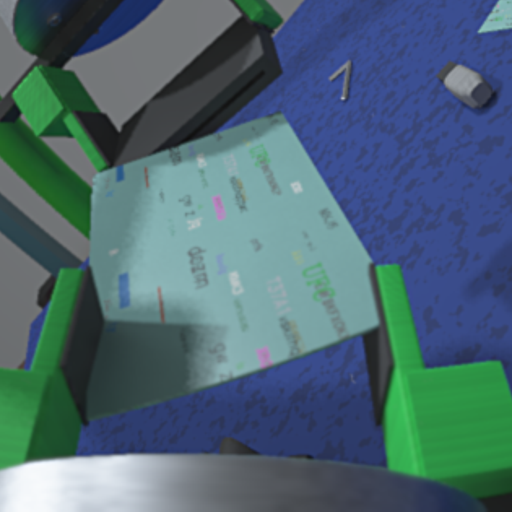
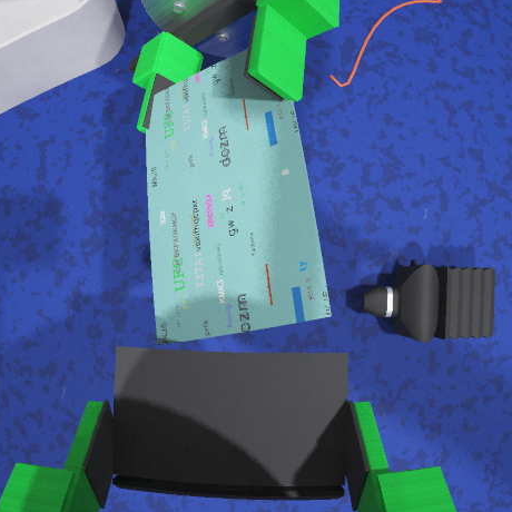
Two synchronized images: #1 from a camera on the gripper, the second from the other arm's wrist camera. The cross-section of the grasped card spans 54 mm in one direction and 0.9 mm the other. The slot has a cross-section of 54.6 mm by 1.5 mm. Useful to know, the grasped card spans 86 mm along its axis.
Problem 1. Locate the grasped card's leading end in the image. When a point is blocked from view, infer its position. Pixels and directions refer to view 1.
(186, 144)

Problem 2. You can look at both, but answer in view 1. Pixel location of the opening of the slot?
(192, 135)

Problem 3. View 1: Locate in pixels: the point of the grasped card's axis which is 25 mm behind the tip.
(197, 190)

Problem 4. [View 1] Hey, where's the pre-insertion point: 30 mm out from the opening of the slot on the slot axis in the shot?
(192, 198)

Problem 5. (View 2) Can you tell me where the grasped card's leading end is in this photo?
(235, 333)

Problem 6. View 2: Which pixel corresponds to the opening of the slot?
(230, 352)

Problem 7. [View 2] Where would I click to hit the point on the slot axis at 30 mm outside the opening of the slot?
(234, 243)

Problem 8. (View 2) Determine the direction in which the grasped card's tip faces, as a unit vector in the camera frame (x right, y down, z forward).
[0.12, 0.95, -0.30]

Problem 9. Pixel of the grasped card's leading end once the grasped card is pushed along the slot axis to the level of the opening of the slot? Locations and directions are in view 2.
(234, 352)

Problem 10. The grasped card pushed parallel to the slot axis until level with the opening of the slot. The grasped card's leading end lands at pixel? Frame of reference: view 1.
(186, 135)

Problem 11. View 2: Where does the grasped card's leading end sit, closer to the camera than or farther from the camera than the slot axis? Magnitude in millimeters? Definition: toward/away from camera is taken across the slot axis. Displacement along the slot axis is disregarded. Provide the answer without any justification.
1 mm closer

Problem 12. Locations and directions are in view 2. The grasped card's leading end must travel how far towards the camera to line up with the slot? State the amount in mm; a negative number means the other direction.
-1

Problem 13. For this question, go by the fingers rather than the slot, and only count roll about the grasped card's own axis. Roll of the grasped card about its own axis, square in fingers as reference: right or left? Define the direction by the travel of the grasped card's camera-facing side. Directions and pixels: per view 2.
right

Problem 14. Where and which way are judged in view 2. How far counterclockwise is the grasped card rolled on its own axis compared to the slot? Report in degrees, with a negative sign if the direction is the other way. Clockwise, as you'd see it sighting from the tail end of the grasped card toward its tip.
-27

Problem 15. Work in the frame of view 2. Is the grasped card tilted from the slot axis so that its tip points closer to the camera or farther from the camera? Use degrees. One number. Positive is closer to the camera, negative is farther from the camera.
1

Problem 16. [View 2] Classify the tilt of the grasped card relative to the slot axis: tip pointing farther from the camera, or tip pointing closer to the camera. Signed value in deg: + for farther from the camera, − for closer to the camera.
-1

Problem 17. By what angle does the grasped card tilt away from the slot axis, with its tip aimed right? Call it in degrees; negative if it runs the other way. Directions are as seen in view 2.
8
